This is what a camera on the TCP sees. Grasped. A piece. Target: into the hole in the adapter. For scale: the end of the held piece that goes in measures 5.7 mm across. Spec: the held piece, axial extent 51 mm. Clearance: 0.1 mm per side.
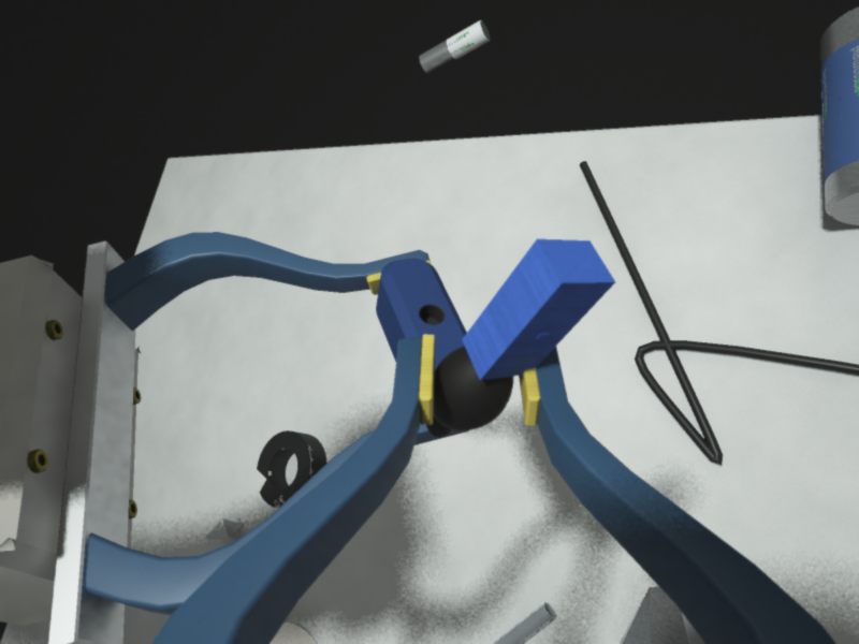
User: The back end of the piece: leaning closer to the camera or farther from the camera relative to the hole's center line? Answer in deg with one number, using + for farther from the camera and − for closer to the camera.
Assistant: 5
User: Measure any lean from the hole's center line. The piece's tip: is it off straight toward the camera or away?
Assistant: Toward, by 5°.
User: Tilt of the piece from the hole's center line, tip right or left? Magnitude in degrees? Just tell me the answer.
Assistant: 13 degrees left
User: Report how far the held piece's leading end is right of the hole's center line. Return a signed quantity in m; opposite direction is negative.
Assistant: 0.0083
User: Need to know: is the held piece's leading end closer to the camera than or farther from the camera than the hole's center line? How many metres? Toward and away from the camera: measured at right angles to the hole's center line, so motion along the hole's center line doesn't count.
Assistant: 0.0312 m closer
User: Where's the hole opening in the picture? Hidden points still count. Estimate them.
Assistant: (431, 314)
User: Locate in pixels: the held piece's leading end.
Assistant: (438, 425)
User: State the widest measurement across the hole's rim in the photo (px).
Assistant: 25
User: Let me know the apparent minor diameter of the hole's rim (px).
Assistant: 19
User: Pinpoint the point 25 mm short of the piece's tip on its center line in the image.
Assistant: (495, 358)
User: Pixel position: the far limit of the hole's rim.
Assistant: (434, 305)
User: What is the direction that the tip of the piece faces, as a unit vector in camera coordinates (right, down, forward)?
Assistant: [-0.40, 0.59, 0.70]
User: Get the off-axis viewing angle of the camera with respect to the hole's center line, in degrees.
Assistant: 40
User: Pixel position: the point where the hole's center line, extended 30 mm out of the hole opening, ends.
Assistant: (455, 223)
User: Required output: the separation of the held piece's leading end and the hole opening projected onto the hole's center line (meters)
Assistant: 0.0039
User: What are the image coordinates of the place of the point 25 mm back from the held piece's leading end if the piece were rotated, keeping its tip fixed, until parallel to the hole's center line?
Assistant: (462, 356)
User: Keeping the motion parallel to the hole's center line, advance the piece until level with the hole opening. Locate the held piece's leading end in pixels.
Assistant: (435, 434)
